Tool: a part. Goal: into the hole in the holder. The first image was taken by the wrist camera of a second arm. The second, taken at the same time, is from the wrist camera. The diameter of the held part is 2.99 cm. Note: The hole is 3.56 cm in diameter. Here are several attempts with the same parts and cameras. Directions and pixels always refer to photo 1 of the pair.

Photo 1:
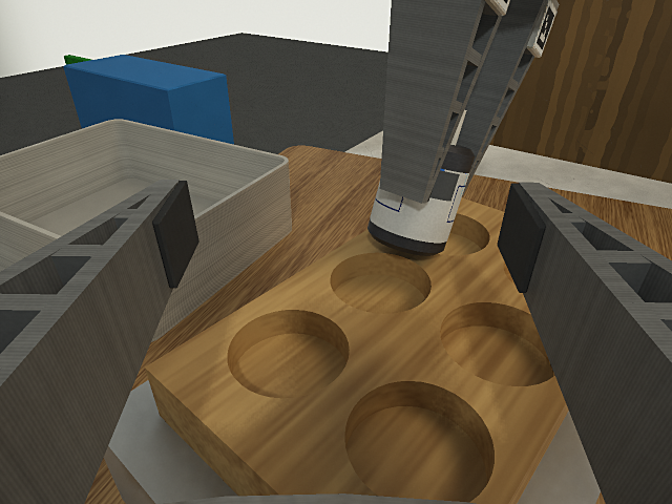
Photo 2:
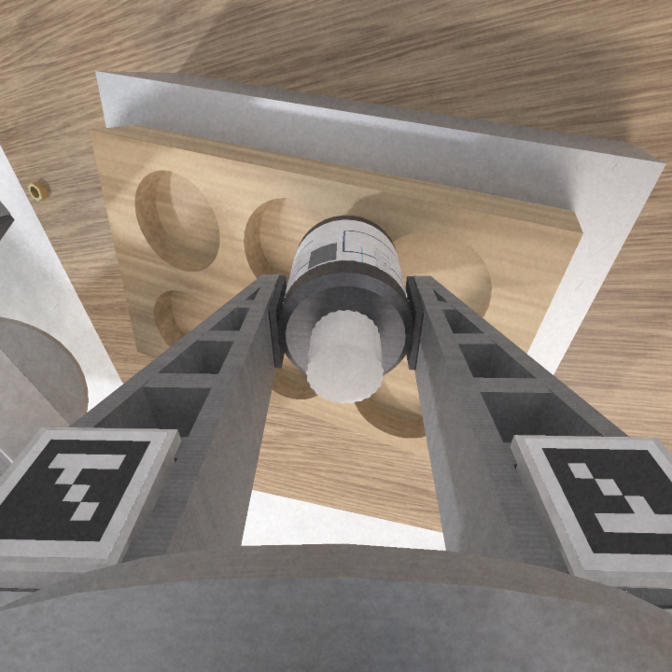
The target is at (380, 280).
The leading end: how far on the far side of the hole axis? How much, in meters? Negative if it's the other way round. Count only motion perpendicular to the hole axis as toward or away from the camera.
+0.0192

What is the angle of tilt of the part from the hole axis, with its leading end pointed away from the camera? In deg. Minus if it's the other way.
-17

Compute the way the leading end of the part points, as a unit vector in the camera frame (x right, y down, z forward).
[-0.24, 0.92, 0.31]

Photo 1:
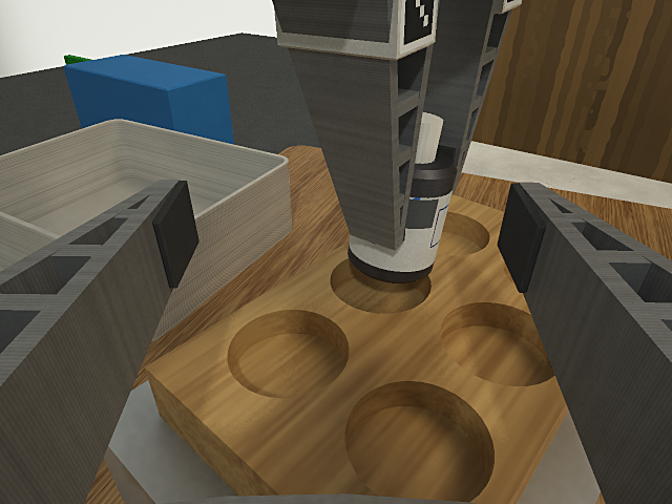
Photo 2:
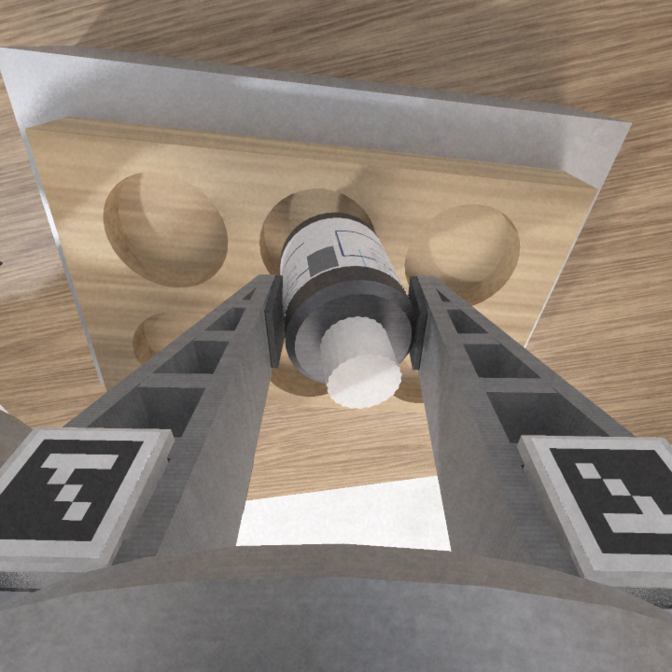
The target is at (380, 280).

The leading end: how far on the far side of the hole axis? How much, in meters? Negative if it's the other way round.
+0.0029

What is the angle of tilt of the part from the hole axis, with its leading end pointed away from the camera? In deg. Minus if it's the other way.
-5

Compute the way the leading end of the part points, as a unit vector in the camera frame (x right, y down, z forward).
[-0.12, 0.86, 0.49]

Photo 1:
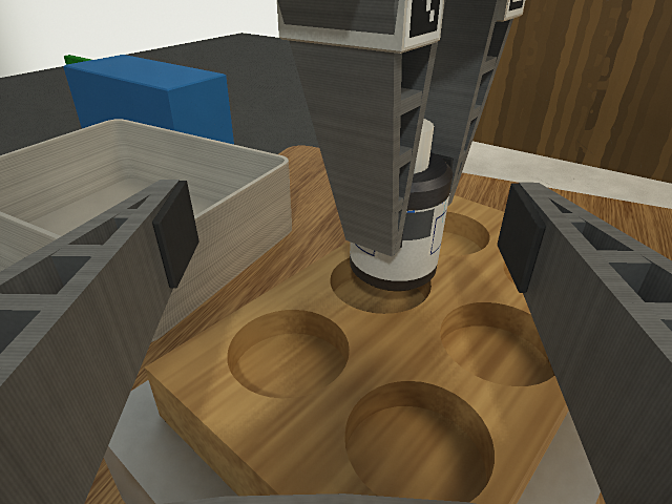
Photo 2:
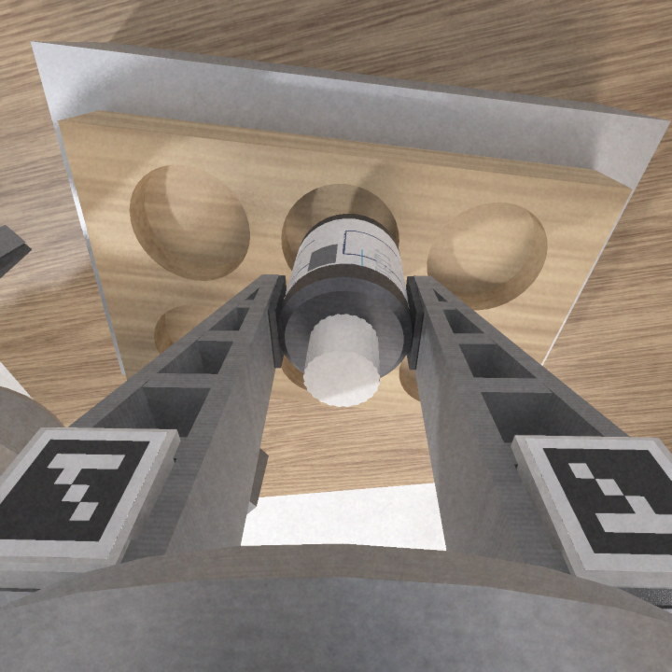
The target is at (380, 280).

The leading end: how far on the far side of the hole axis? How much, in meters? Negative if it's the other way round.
+0.0012

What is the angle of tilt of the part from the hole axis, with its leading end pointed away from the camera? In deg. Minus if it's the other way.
+2

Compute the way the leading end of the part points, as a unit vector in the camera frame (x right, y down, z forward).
[-0.02, 0.82, 0.58]

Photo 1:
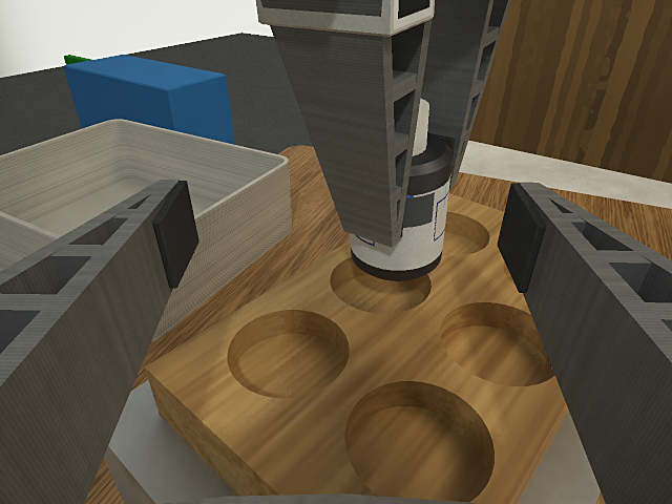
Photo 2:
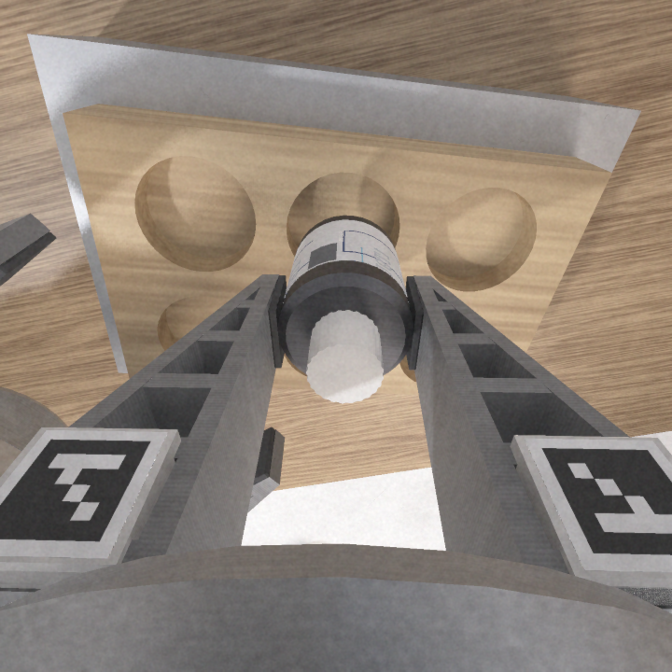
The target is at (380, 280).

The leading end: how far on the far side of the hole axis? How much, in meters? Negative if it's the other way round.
-0.0021

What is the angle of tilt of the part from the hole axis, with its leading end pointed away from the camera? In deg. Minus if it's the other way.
+3

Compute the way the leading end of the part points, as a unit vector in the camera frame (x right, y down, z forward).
[0.04, 0.81, 0.59]

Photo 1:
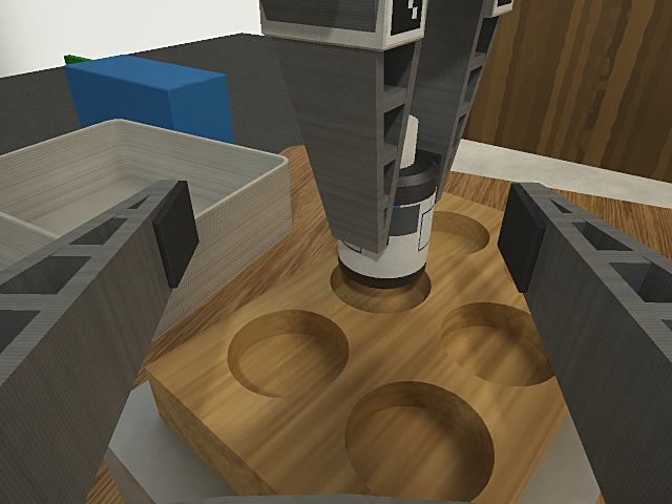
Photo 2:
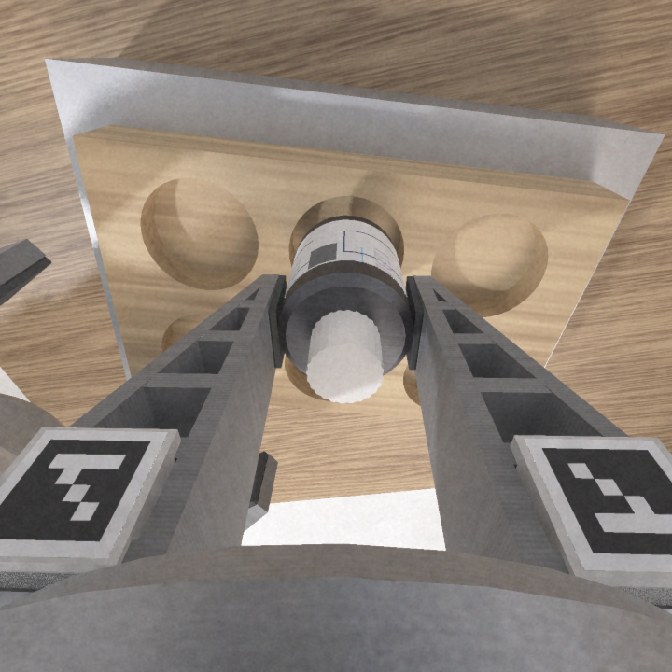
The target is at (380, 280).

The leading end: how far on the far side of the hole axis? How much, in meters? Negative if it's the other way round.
0.0000

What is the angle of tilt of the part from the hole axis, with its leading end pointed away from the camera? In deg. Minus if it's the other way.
0

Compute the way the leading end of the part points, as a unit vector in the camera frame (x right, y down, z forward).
[-0.01, 0.83, 0.55]

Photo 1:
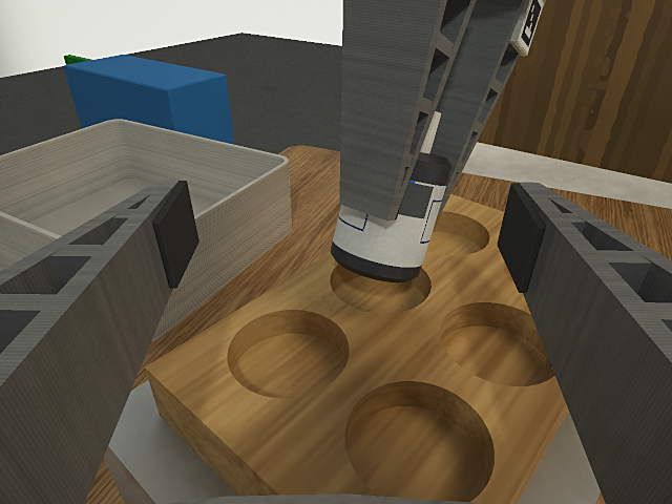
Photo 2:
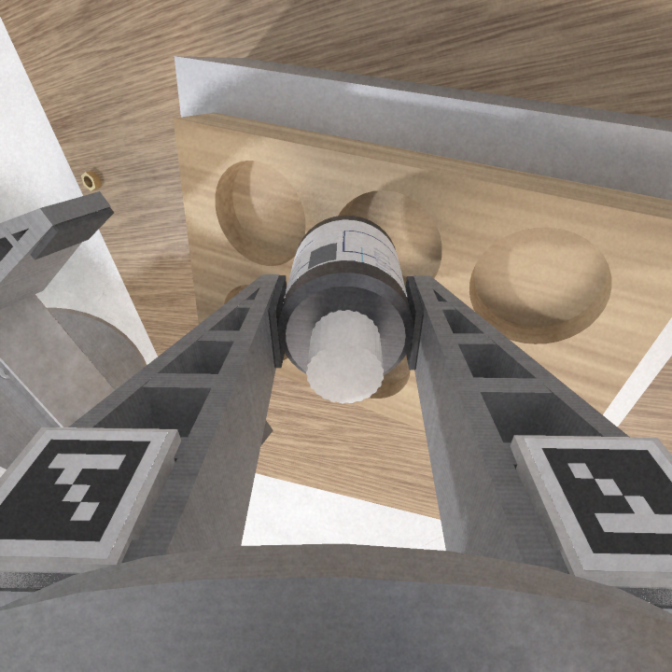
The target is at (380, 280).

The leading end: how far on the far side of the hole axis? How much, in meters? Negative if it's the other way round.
-0.0077

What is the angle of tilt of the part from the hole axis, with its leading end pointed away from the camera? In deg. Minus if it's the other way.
-19

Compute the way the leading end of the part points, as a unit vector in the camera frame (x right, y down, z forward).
[-0.23, 0.94, 0.27]
